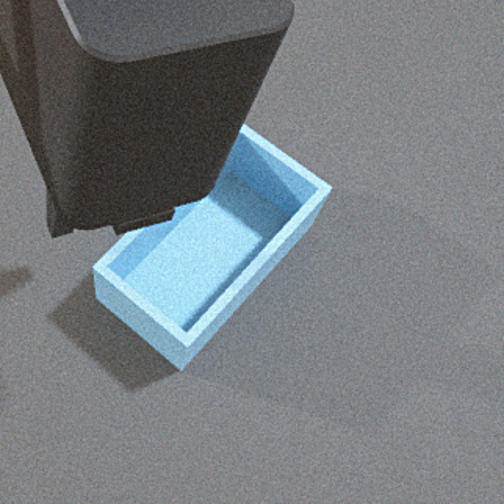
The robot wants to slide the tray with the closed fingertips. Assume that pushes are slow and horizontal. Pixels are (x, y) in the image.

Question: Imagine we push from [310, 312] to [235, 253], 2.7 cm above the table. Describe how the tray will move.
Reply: It slides along with almost no turn.
